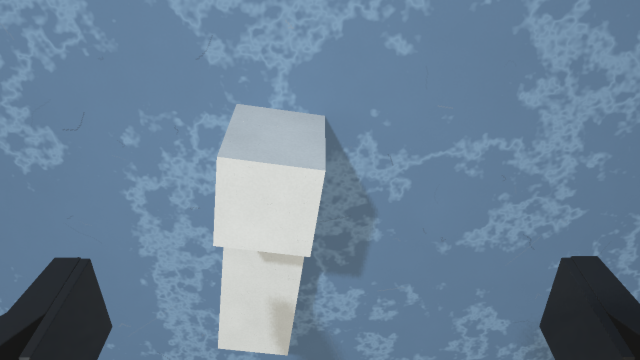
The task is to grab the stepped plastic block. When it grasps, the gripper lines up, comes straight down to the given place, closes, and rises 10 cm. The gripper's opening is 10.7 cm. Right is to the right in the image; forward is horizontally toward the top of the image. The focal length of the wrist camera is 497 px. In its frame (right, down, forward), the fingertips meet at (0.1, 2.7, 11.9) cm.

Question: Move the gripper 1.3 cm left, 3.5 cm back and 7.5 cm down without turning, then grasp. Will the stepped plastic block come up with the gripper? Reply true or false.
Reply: true

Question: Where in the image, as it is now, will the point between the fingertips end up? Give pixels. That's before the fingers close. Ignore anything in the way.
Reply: (293, 223)
